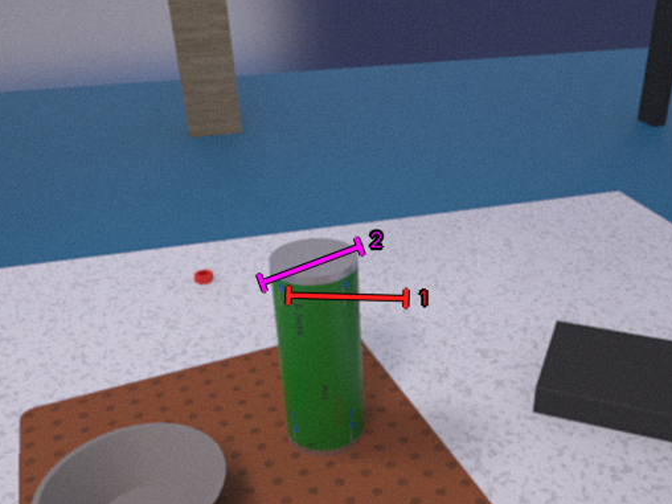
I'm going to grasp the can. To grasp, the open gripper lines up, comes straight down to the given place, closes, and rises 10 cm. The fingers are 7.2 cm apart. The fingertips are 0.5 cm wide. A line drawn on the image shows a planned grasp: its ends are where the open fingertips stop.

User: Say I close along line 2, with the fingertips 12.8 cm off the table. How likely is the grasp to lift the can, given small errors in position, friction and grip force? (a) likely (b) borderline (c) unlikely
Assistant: a
